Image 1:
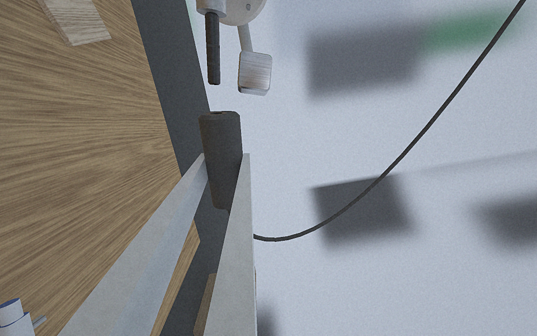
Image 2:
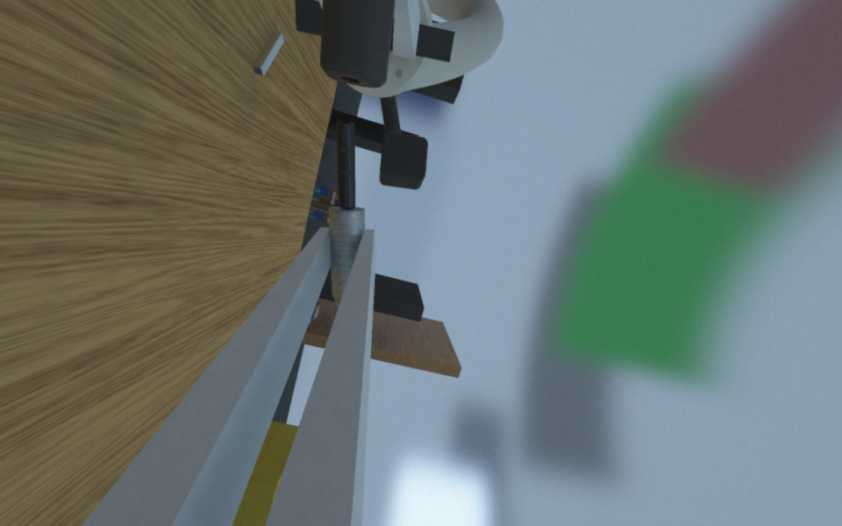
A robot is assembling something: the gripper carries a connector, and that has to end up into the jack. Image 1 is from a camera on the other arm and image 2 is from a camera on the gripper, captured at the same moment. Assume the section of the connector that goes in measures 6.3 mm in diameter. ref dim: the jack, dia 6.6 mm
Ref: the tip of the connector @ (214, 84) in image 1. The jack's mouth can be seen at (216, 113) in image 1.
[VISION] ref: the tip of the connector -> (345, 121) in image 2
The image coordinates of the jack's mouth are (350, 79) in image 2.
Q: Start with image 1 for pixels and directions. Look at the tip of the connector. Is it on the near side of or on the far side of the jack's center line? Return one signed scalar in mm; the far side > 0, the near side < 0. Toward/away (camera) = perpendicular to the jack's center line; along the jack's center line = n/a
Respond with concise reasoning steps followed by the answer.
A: Image 1: tip at (214, 84), jack at (216, 113)
Image 2: tip at (345, 121), jack at (350, 79)
Let g be the gap along the axis, d the offset away from image 1's camera, and s the offset to the right in image 1
s ≈ 0.8 mm
In image 1 it looks 14.3 mm out along the axis: 0.99 g + 0.15 d = 14.3
In image 2 it looks -0.8 mm across the axis (right is positive): -0.38 d + 0.93 s = -0.8
Solving: g = 13.8 mm, d = 4.1 mm
Final answer: 4.1

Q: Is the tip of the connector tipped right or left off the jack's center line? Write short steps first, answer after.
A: Tip at (214, 84)
30 mm back along its center line: (211, 13)
If it were straight, that would be at (205, 12)
The difference has a component of 6.7 px right
At about 2.28 px/mm, that's 6.7 / 2.28 = 2.9 mm
Its back end leans asin(2.9 / 30) = 6° that way, so its tip points left
Final answer: left
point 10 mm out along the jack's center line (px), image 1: (213, 93)
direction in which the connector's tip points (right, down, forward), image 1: [-0.08, 0.91, 0.41]
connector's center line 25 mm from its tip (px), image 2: (346, 195)
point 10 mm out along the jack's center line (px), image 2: (348, 111)
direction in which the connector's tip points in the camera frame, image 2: [0.05, -0.95, -0.30]
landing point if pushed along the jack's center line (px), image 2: (348, 76)
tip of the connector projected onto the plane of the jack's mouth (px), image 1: (217, 112)

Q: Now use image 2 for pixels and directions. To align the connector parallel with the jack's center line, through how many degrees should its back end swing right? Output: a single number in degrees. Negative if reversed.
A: -6
